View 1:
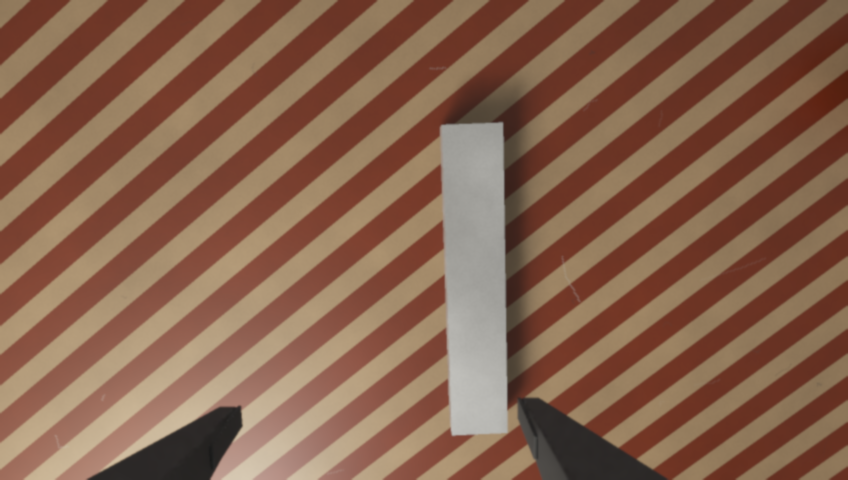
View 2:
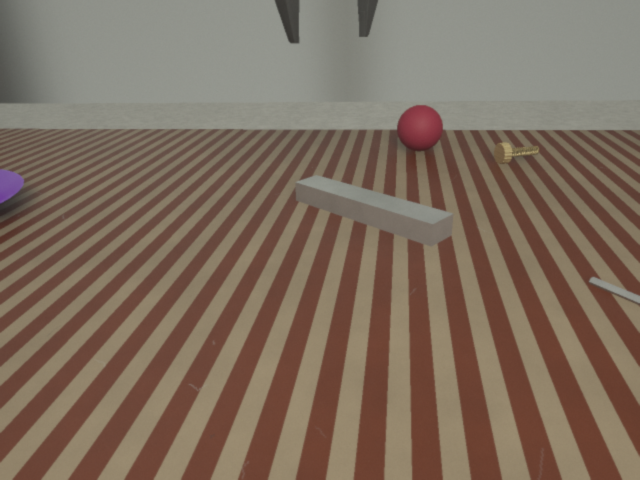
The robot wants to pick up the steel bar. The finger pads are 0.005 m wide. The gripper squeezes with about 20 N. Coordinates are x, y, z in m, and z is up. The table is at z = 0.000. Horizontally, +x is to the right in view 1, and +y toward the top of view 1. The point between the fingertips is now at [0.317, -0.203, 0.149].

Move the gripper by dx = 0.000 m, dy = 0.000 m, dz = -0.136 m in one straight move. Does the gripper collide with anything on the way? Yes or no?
Yes
